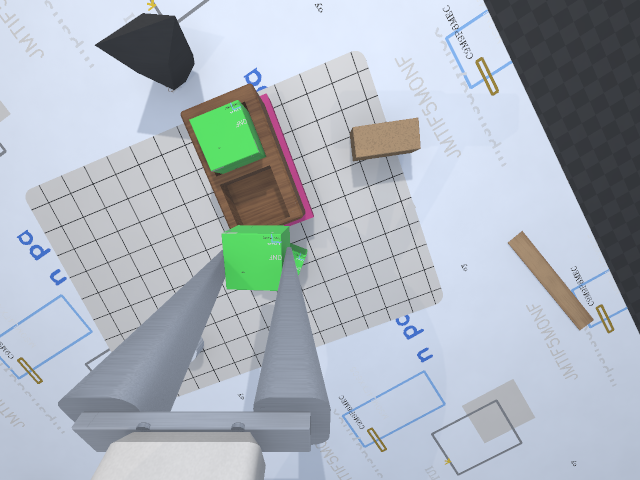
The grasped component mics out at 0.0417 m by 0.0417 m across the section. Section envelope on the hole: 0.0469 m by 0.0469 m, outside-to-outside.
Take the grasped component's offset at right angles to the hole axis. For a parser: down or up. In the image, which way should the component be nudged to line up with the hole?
up
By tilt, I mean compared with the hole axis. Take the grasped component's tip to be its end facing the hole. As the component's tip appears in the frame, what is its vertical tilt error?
Tip tilted up
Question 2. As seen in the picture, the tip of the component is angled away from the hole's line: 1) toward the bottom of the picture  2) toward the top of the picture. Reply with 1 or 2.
2
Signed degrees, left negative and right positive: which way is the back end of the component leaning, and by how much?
-4°
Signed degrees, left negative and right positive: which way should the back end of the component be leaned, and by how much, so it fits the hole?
+4°
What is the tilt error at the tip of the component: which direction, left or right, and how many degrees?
Right, 4°
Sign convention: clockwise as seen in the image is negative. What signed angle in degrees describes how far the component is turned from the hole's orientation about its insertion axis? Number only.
-21
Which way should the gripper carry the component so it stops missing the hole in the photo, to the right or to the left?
It should carry it to the left.
